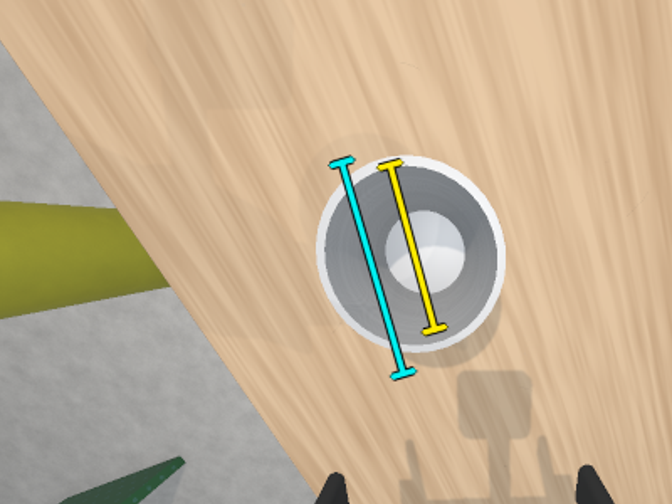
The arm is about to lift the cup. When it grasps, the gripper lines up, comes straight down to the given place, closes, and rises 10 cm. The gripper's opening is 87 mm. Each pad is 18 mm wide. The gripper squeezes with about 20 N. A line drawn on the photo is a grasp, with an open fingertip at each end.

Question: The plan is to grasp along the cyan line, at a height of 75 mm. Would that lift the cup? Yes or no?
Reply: No
